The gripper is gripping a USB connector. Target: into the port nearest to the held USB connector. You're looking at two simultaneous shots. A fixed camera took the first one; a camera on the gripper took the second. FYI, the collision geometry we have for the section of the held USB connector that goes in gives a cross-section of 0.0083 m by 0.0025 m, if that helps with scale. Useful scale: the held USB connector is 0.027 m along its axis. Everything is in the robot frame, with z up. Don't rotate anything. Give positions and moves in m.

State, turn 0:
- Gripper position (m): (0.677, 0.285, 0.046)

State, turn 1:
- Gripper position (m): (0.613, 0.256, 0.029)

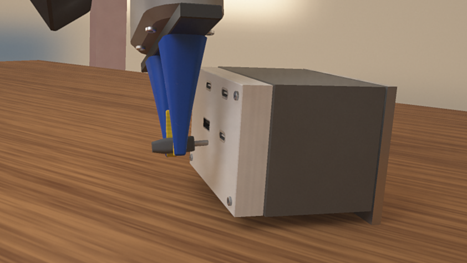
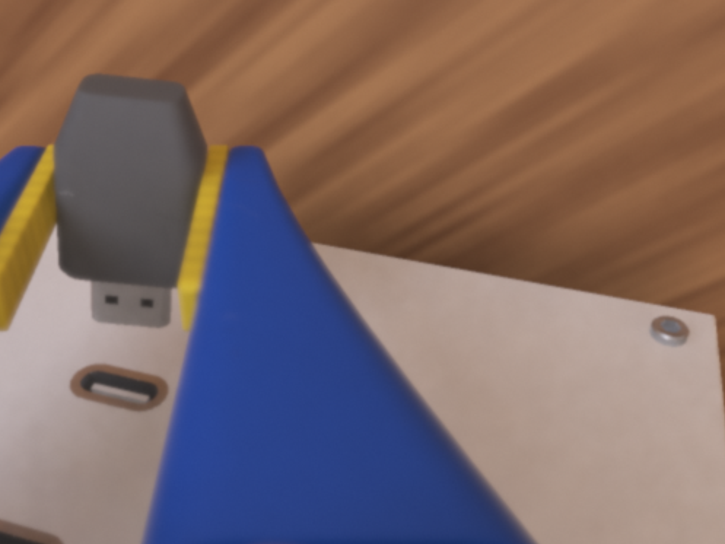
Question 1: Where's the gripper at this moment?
(0.613, 0.256, 0.029)
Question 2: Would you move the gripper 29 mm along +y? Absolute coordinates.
(0.613, 0.285, 0.029)
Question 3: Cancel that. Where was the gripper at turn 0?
(0.677, 0.285, 0.046)
